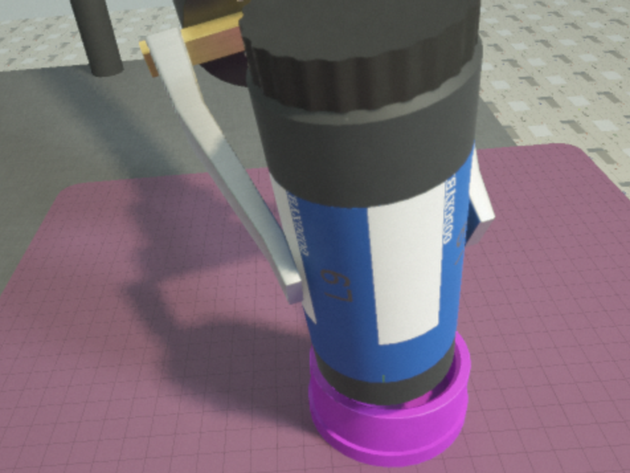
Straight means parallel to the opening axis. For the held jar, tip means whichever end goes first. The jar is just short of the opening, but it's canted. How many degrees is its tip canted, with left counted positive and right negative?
-4°
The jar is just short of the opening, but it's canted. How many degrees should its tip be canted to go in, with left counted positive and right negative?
+4°
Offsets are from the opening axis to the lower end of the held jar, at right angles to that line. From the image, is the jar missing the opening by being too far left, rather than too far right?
Yes
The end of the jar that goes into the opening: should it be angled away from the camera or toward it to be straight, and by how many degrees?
Toward the camera, 10°
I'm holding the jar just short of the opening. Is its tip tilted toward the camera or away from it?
Away from the camera.
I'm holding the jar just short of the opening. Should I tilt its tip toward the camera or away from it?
Toward the camera.
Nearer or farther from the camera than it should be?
nearer
